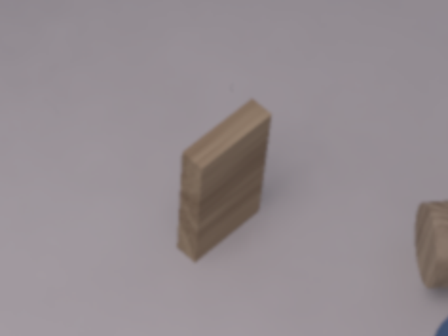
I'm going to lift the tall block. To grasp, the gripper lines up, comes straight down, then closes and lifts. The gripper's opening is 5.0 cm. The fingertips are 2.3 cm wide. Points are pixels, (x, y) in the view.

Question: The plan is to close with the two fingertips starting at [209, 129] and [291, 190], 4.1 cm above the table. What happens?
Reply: It's held firmly, and lifts cleanly.
